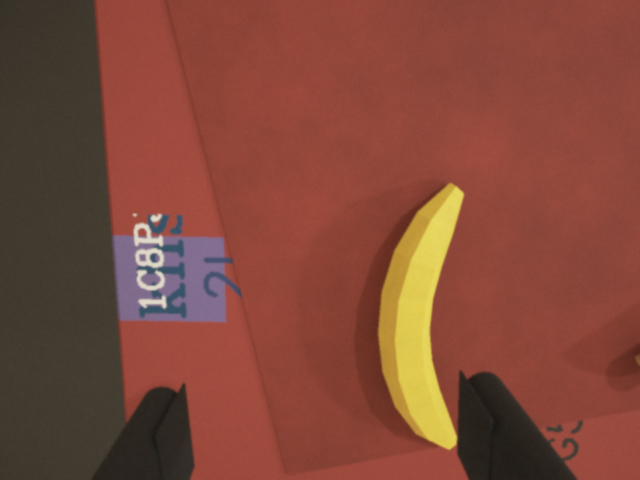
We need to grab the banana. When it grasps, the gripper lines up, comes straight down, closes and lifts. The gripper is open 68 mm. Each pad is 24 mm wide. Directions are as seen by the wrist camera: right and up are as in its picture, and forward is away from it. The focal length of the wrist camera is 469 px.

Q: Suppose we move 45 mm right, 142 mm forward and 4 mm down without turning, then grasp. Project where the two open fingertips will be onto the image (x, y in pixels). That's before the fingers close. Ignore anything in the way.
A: (340, 332) and (462, 326)

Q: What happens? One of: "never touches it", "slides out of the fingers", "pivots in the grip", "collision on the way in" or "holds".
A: holds
